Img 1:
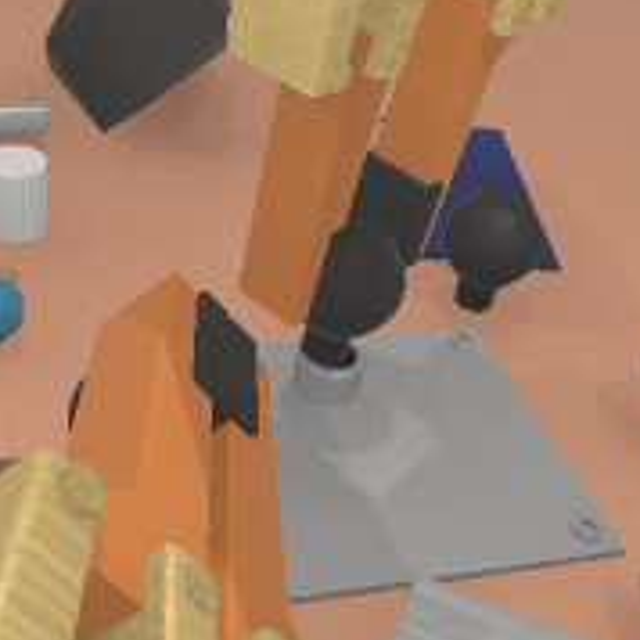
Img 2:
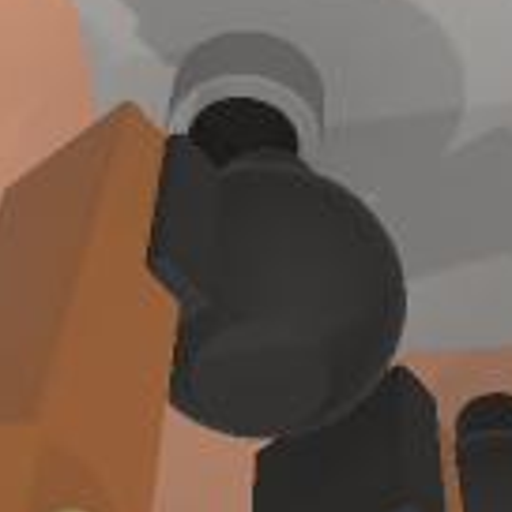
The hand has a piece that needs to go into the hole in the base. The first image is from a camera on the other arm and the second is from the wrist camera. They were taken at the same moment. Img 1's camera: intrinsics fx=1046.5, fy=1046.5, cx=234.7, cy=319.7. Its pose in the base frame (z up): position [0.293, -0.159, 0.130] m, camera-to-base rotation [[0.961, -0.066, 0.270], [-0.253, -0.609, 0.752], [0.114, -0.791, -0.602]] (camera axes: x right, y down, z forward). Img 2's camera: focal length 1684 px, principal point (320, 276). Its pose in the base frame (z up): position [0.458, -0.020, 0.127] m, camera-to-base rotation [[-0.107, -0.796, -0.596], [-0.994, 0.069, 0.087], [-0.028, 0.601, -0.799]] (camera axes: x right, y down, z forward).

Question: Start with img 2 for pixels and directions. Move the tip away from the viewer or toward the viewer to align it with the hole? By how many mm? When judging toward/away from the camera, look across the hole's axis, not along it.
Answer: Toward, 2.9 mm
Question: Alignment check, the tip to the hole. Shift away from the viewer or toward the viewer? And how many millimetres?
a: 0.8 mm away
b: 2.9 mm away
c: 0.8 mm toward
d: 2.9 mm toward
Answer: d
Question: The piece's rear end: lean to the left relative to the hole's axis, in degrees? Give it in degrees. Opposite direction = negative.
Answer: -1
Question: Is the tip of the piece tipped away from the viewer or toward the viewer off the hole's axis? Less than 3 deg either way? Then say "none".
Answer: Away
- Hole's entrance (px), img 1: (332, 353)
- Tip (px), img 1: (322, 350)
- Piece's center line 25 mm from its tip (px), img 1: (352, 254)
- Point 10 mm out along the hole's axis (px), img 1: (340, 316)
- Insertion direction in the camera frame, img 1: [-0.11, 0.79, 0.60]
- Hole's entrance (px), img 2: (242, 145)
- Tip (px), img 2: (268, 190)
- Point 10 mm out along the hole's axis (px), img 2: (235, 204)
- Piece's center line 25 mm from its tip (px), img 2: (261, 342)
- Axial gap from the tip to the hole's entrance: 2.9 mm
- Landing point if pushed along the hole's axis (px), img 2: (269, 173)
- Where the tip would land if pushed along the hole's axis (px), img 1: (320, 360)
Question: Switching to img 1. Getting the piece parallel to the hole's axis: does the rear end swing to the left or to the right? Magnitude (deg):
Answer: Left, 4 deg
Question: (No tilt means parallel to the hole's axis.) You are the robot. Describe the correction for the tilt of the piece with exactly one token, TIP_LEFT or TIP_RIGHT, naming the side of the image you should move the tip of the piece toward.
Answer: TIP_RIGHT
